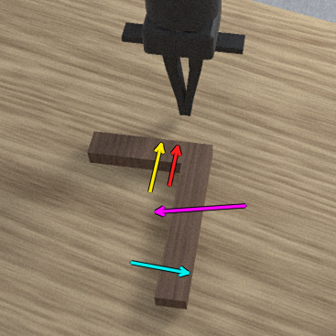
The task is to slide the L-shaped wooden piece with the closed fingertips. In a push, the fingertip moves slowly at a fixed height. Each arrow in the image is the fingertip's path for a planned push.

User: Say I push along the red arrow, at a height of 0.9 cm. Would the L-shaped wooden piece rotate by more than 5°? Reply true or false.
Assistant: false

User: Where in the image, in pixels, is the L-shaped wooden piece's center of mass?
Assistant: (168, 194)

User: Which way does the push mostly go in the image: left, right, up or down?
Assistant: up

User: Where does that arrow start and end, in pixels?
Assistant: From (169, 185) to (177, 146)
